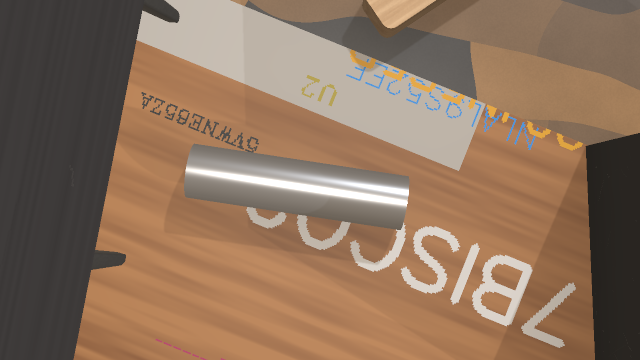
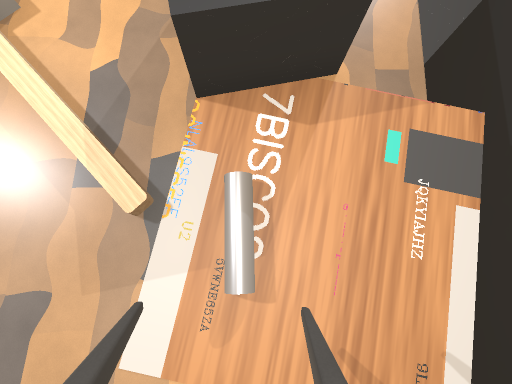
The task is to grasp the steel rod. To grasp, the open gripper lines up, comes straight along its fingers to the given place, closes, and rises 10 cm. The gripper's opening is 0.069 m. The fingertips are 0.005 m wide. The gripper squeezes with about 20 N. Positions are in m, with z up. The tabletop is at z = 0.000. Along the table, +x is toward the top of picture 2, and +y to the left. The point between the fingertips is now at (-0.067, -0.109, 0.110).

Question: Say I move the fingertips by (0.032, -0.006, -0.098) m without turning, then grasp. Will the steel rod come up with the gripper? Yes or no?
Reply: Yes

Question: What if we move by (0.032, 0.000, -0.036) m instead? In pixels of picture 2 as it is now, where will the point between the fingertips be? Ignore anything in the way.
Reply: (228, 238)

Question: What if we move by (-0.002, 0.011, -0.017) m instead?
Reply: (202, 307)

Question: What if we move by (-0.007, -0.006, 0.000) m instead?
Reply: (235, 325)

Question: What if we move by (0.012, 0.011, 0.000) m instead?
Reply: (197, 280)
